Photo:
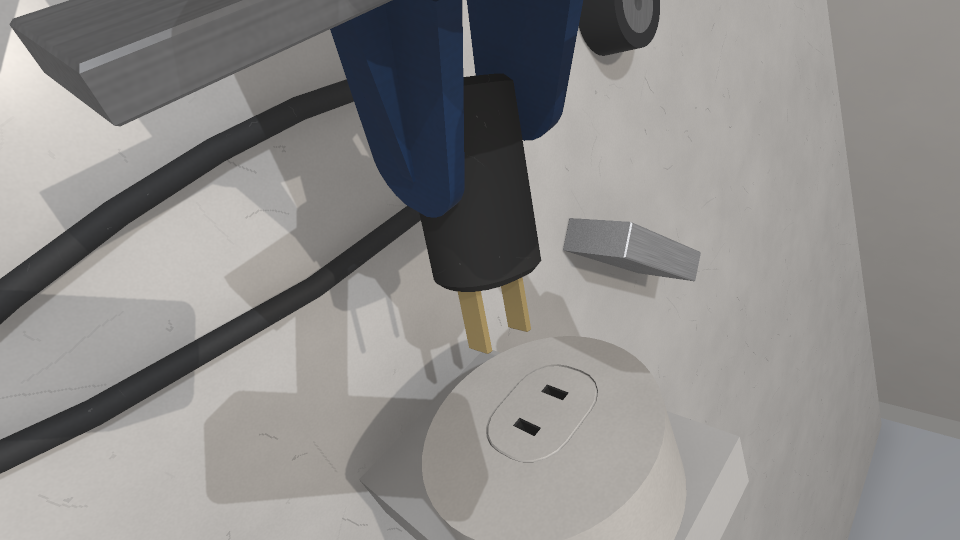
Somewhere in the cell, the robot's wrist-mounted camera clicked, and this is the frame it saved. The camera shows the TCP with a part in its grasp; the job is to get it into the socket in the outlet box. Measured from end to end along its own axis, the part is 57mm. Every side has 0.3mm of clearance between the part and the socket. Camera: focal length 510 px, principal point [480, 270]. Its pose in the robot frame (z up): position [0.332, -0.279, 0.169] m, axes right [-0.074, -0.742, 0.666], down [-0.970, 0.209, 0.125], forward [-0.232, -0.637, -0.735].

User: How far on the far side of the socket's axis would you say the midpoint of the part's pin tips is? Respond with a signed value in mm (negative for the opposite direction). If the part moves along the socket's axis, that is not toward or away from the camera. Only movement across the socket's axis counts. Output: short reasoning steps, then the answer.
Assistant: Tip at [500, 339], socket at [541, 409]
Gap along the axis ≈ 29.3 mm
Pushed straight in, it lands at [541, 422]
Its miss has a component of 11.9 px toward the camera
Scale that way ≈ 2.84 px/mm
Offset = 11.9 / 2.84 = 4.2 mm
Final answer: -4.2

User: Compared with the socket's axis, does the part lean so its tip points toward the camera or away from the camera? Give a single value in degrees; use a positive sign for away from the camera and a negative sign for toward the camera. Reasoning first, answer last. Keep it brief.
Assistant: If it were straight, the part would be seen about 54° from end-on
It's seen about 67° from end-on
Its rear end leans 67 - 54 = 13° away from the camera, so its tip points toward the camera
Final answer: -13

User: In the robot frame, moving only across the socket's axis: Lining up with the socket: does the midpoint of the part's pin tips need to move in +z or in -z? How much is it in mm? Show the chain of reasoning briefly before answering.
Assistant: Move right ≈ 1.5 mm, along [0.35, -0.77, 0.53]
Move away from the camera ≈ 4.2 mm, along [0.22, -0.49, -0.85]
z: 1.5 × 0.53 + 4.2 × -0.85 = -2.8 mm
Final answer: -z, 2.8 mm

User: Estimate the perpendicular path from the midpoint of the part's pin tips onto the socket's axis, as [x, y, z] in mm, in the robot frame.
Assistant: [1.5, -3.2, -2.7]

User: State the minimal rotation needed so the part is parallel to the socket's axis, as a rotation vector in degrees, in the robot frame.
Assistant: [1, -2, 19]

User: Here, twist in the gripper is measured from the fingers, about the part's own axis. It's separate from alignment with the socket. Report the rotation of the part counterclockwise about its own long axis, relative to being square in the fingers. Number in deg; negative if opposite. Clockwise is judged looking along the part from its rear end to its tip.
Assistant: 0

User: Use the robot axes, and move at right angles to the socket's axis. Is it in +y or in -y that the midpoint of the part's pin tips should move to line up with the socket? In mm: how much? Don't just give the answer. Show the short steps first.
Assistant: Move right ≈ 1.5 mm, along [0.35, -0.77, 0.53]
Move away from the camera ≈ 4.2 mm, along [0.22, -0.49, -0.85]
y: 1.5 × -0.77 + 4.2 × -0.49 = -3.2 mm
Final answer: -y, 3.2 mm

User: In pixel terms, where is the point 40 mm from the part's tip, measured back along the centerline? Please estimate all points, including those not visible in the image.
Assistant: [468, 167]

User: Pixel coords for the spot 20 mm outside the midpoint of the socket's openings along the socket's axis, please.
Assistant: [515, 355]

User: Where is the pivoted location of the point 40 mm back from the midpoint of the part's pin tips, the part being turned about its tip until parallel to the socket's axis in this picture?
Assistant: [427, 189]
